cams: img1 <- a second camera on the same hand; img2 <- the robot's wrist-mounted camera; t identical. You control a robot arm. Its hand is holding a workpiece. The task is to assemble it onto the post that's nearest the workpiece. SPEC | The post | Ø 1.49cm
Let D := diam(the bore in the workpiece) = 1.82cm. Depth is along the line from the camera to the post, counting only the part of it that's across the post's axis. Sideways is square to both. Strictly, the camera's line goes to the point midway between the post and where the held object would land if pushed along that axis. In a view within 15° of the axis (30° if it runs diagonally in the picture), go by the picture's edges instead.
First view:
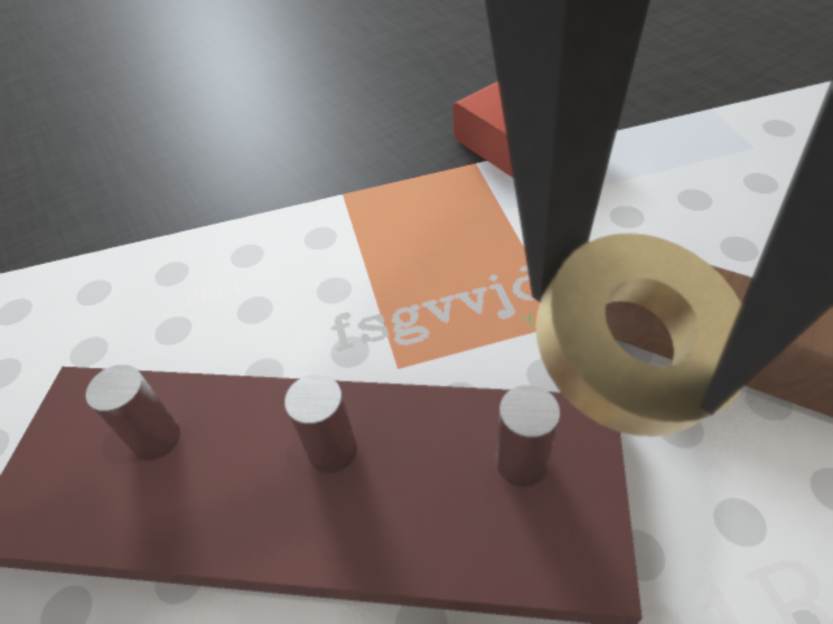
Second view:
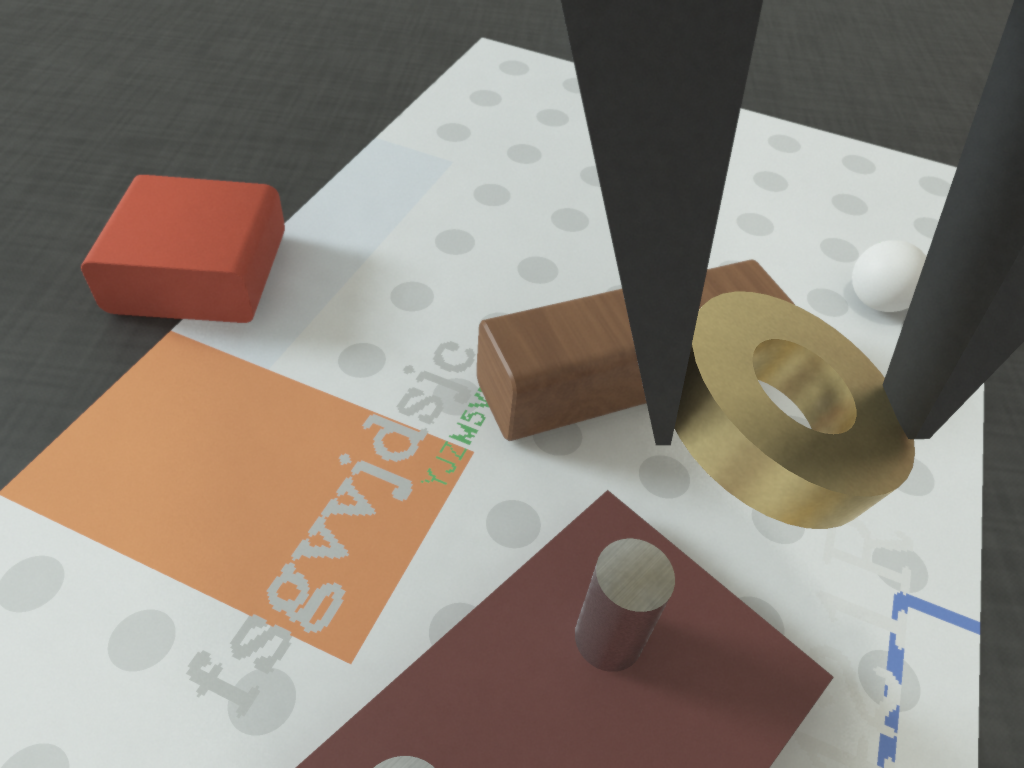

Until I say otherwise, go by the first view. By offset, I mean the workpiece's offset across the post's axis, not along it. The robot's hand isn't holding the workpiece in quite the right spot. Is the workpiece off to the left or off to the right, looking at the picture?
It's off to the right.

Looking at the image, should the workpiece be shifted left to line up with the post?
Yes

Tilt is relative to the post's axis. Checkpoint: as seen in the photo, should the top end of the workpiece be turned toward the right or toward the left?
left

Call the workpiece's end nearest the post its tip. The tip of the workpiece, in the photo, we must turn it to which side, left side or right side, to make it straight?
right

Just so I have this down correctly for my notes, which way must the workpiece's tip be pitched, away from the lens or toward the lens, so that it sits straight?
Toward

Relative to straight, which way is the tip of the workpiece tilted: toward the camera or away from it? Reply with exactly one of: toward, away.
away
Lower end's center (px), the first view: (630, 341)
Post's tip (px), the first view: (529, 409)
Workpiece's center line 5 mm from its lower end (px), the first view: (641, 331)
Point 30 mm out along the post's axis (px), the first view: (539, 338)
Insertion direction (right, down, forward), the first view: [0.07, 0.64, 0.77]
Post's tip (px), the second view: (635, 573)
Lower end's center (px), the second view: (766, 421)
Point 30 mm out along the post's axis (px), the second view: (672, 485)
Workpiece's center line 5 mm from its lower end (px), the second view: (785, 402)
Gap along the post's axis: 35.9 mm
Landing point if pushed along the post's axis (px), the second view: (707, 533)
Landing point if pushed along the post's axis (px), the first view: (600, 429)
